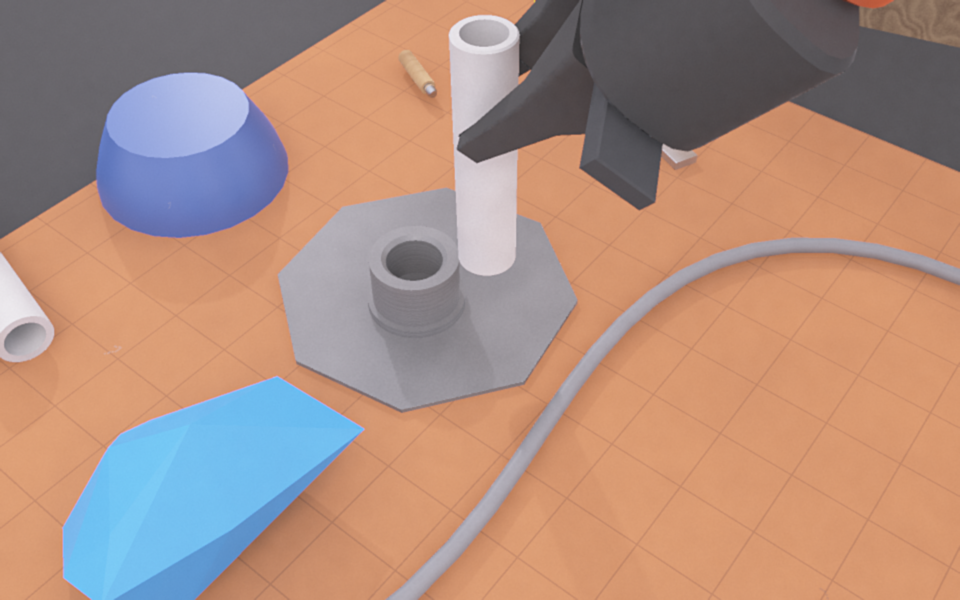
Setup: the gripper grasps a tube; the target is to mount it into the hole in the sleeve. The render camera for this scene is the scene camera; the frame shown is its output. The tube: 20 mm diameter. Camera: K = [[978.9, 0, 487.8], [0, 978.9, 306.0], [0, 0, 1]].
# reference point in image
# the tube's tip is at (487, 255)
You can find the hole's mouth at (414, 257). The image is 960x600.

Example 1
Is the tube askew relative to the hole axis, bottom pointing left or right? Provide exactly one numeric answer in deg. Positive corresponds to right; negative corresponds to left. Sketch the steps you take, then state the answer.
Bottom at (487, 255)
50 mm back along its center line: (485, 140)
If it were straight, that would be at (488, 141)
The difference has a component of 3.0 px left
At about 3.21 px/mm, that's 3.0 / 3.21 = 0.9 mm
Its upper end leans asin(0.9 / 50) = 1° that way, so its bottom points right
Final answer: 1
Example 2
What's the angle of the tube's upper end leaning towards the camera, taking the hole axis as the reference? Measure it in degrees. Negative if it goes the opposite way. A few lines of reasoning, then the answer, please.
Bottom at (487, 255)
50 mm back along its center line: (485, 140)
If it were straight, that would be at (488, 141)
The difference has a component of 1.5 px away from the camera
At about 2.03 px/mm, that's 1.5 / 2.03 = 0.7 mm
Its upper end leans asin(0.7 / 50) = 1° that way, so its bottom points towards the camera
Final answer: -1
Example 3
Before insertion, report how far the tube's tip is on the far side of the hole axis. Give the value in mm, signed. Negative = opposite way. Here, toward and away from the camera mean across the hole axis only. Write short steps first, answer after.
Bottom at (487, 255), hole at (414, 257)
Gap along the axis ≈ 6.4 mm
Pushed straight in, it lands at (486, 267)
Its miss has a component of 12.5 px towards the camera
Scale that way ≈ 2.01 px/mm
Offset = 12.5 / 2.01 = 6.2 mm
Final answer: -6.2
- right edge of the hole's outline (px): (442, 256)
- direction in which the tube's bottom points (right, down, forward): [0.01, 0.68, 0.73]
